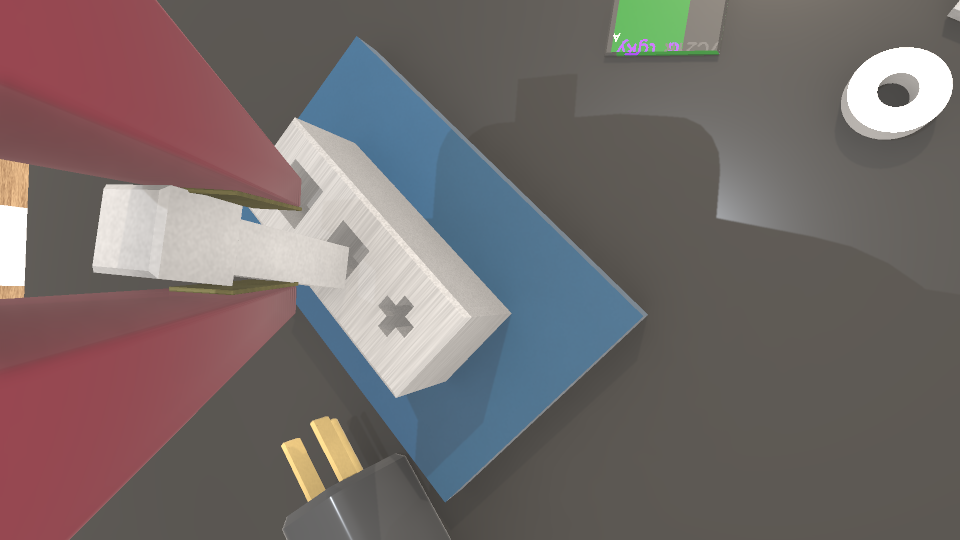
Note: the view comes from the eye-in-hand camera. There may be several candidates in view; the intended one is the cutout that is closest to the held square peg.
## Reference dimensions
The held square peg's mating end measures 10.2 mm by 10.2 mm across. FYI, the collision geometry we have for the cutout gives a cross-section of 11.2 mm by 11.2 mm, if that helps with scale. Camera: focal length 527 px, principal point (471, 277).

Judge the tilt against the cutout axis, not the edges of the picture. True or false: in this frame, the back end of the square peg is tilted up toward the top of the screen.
True

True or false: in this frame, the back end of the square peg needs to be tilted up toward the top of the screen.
False

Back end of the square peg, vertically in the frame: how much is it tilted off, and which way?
4°, up

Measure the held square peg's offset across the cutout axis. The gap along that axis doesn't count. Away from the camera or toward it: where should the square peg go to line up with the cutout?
Toward it

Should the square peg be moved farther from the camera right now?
No

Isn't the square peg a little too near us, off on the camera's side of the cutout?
No

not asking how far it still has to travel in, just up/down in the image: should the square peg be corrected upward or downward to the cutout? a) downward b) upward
b

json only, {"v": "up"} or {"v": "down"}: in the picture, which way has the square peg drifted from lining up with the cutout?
{"v": "down"}

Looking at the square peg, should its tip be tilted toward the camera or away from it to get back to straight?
toward
